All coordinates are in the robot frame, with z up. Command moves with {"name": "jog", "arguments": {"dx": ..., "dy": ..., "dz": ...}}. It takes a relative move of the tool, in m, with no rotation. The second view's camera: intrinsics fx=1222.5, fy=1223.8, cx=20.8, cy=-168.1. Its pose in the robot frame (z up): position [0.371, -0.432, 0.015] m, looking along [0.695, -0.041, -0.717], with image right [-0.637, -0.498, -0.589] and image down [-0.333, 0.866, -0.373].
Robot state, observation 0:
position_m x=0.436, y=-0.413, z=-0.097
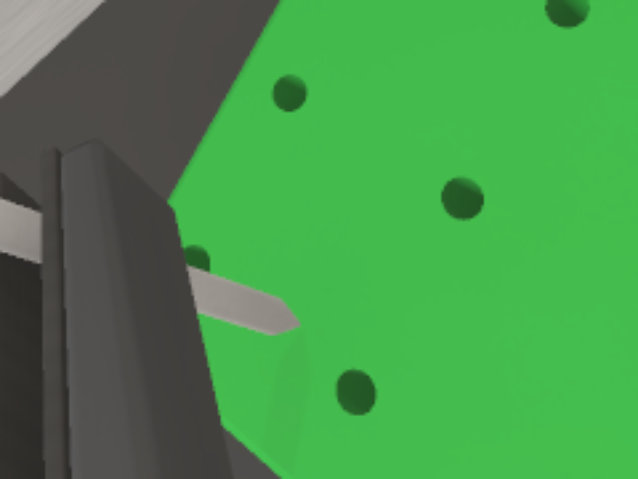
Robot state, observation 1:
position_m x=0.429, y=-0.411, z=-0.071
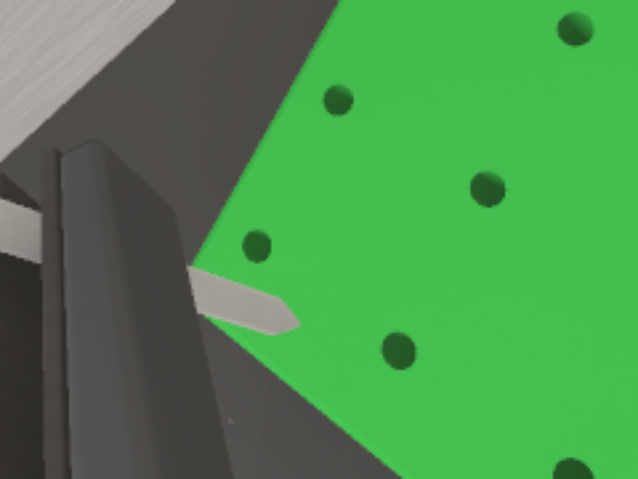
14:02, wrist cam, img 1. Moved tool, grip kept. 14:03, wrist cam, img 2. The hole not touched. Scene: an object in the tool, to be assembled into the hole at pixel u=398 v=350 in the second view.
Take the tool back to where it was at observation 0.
{"name": "jog", "arguments": {"dx": 0.007, "dy": -0.002, "dz": -0.026}}
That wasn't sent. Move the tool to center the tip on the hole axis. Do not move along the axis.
{"name": "jog", "arguments": {"dx": -0.001, "dy": 0.000, "dz": 0.000}}
